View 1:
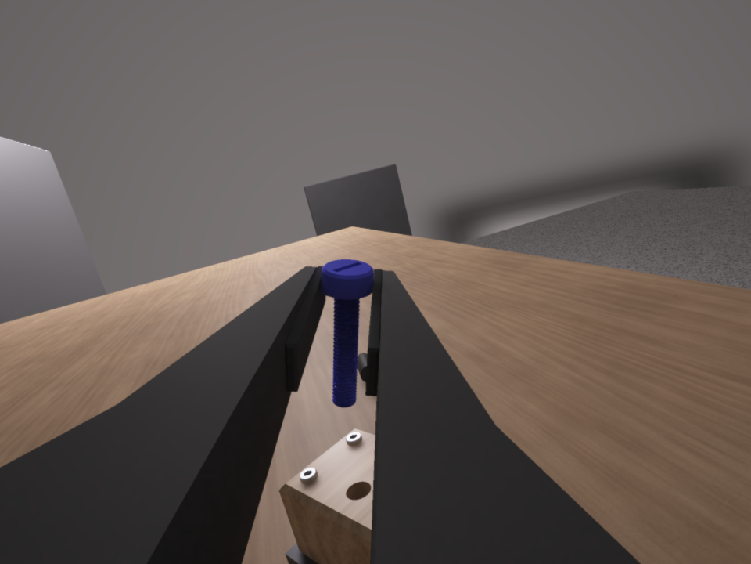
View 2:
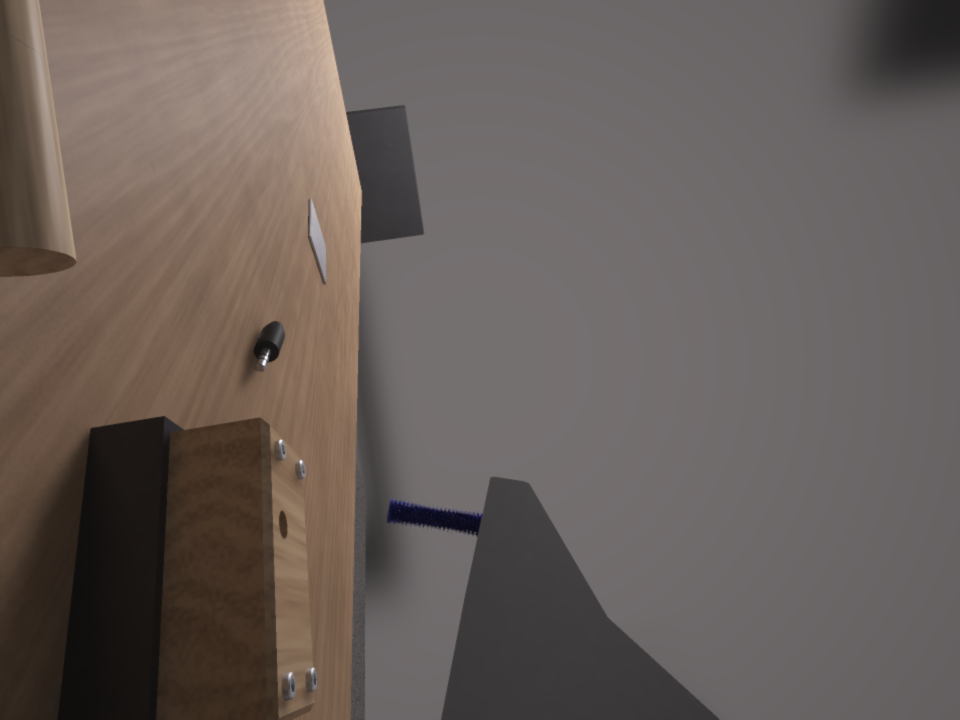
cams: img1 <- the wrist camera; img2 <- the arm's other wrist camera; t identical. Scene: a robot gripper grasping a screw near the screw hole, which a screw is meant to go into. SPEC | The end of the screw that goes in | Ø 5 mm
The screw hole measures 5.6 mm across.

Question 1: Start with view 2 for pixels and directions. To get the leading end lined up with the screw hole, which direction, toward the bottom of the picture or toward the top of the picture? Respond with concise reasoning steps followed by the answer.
Leading end at (389, 510), screw hole at (283, 524)
Gap along the axis ≈ 20.2 mm
Pushed straight in, it lands at (287, 529)
Its miss has a component of 5.4 px toward the bottom of the picture
Scale that way ≈ 5.25 px/mm
Offset = 5.4 / 5.25 = 1.0 mm
Final answer: Up

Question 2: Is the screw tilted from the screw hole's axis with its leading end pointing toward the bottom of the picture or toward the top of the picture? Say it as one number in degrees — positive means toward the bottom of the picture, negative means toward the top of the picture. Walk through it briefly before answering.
Leading end at (389, 510)
10 mm back along its center line: (438, 518)
If it were straight, that would be at (438, 501)
The difference has a component of 16.4 px toward the bottom of the picture
At about 5.09 px/mm, that's 16.4 / 5.09 = 3.2 mm
Its rear end leans asin(3.2 / 10) = 19° that way, so its leading end points toward the top of the picture
Final answer: -19

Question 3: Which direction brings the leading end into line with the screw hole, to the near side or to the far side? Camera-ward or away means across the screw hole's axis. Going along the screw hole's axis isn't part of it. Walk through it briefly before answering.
View 2: leading end at (389, 510), screw hole at (283, 524)
View 1: leading end at (344, 400), screw hole at (358, 490)
Let g be the gap along the axis, d the offset away from view 2's camera, and s the offset downward in view 2
s ≈ 1.0 mm
In view 2 it looks 20.1 mm out along the axis: 0.96 g + 0.27 d = 20.1
In view 1 it looks 2.4 mm across the axis (right is positive): 0.69 d + 0.72 s = 2.4
Solving: g = 20.3 mm, d = 2.4 mm
Final answer: Near side
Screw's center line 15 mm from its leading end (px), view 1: (345, 336)
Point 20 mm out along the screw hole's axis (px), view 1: (334, 407)
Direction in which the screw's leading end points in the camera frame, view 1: [-0.05, 0.93, 0.37]
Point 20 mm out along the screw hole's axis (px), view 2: (386, 505)
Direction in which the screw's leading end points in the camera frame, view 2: [-0.99, -0.16, -0.03]
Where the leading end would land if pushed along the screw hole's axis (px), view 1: (368, 483)

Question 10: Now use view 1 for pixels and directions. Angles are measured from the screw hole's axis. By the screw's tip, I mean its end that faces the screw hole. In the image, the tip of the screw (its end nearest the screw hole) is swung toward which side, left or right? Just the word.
left

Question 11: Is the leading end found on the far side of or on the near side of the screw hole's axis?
Far side
